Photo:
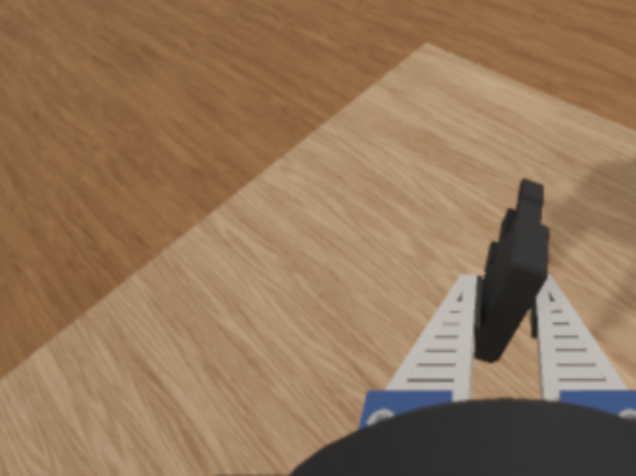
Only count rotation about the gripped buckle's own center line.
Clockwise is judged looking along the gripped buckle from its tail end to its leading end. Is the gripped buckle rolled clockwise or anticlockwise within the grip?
Clockwise
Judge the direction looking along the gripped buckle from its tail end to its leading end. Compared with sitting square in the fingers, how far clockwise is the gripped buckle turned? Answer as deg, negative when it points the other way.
21.3
